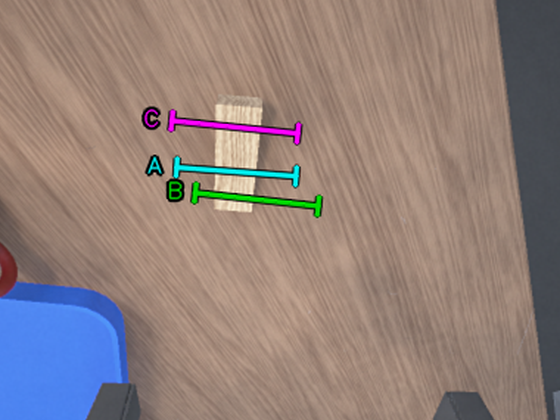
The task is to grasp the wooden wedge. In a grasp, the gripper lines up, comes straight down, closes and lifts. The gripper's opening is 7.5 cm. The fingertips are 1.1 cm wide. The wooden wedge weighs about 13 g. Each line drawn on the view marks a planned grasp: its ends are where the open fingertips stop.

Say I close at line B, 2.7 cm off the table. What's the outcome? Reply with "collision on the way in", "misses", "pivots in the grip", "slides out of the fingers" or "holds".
misses
